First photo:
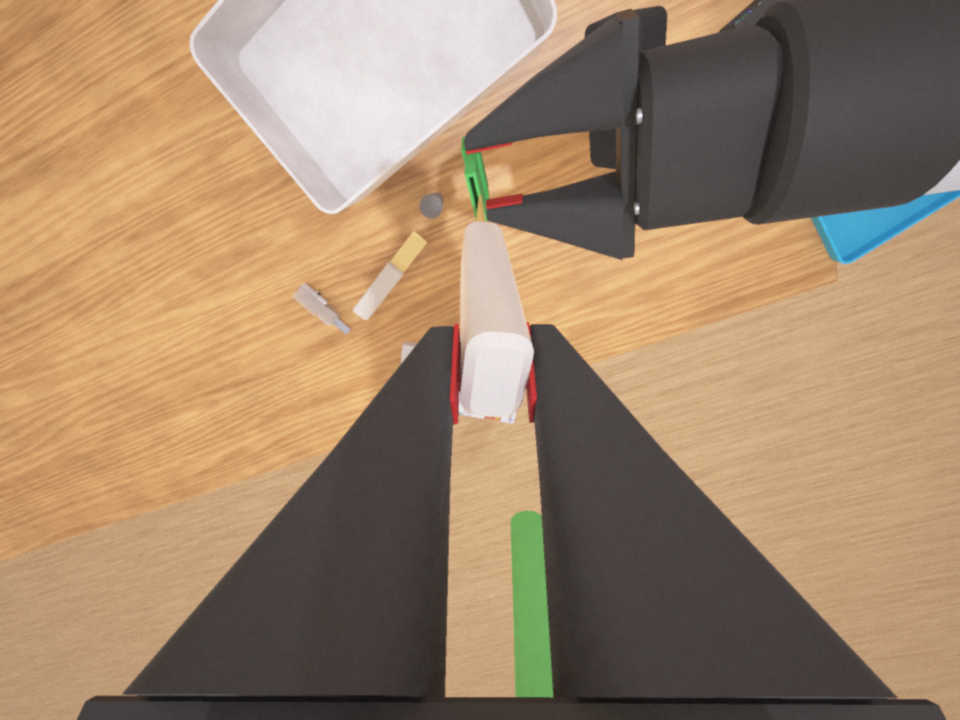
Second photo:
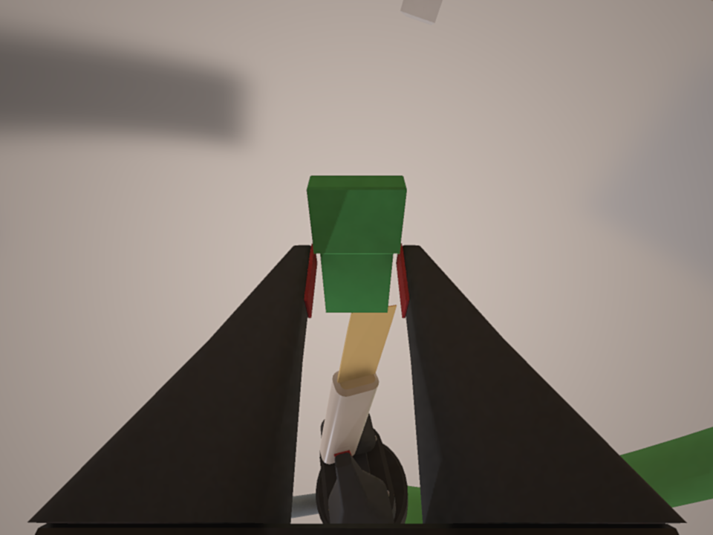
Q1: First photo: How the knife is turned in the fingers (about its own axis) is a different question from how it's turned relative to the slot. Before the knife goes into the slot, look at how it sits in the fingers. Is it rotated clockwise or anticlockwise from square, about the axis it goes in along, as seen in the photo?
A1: It's rotated clockwise from square.
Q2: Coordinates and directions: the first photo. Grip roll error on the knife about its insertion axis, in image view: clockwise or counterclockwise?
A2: clockwise
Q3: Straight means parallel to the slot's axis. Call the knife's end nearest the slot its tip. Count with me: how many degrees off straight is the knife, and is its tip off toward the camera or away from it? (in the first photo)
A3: 9 degrees, away from the camera.
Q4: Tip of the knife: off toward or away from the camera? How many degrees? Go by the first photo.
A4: Away, 9°
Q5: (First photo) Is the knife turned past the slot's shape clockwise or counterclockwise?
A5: clockwise
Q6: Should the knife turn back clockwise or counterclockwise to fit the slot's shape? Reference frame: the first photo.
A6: counterclockwise
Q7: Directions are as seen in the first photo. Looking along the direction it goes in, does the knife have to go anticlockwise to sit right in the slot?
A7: Yes
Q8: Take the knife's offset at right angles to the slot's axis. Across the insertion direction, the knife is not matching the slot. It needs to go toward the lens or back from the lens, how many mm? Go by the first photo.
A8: Toward the lens, 6.3 mm.
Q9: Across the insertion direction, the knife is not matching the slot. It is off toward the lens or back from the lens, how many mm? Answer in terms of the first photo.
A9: Back from the lens, 6.3 mm.
